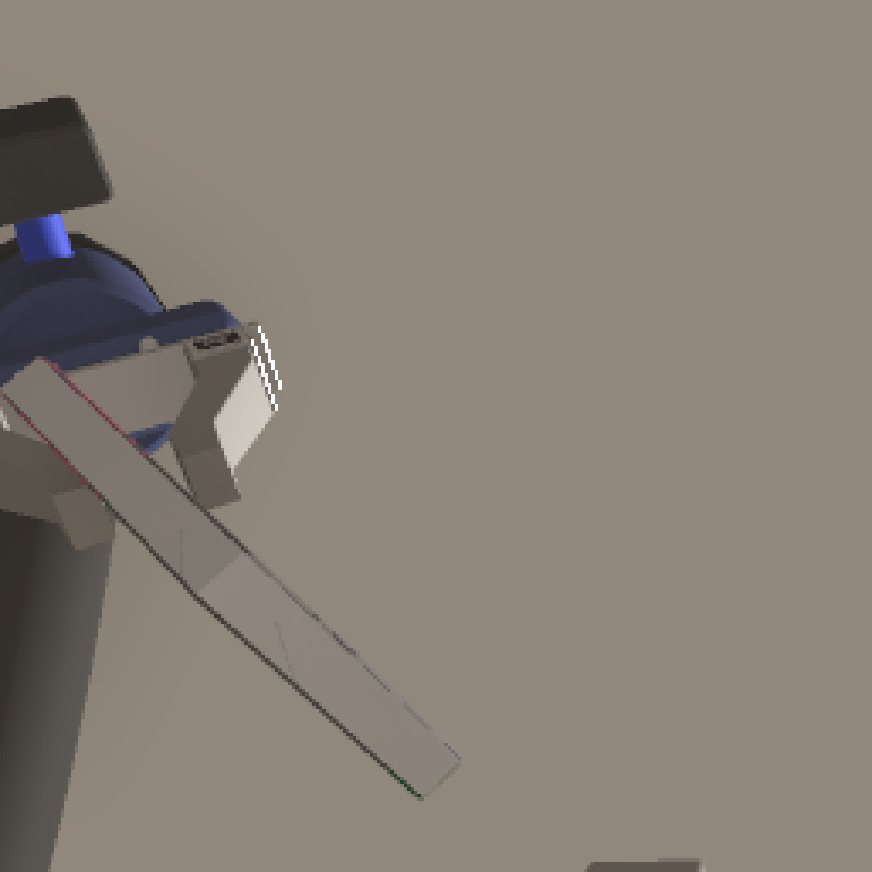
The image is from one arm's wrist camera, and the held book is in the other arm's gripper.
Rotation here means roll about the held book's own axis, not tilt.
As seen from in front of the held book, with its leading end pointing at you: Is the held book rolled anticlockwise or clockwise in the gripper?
anticlockwise
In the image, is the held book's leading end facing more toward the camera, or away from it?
toward
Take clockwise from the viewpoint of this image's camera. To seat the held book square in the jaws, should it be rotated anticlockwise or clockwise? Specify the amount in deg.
22° clockwise
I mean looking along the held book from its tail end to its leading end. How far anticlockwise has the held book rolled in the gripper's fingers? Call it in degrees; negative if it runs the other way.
-22
